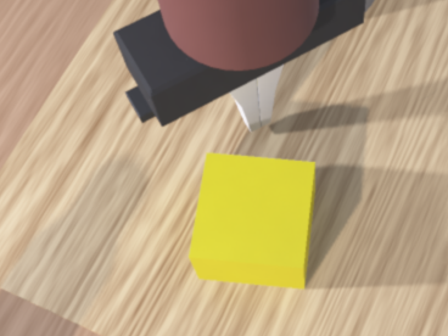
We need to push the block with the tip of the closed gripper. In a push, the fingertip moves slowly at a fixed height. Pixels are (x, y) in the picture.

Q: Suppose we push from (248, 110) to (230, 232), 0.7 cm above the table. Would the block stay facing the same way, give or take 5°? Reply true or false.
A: false
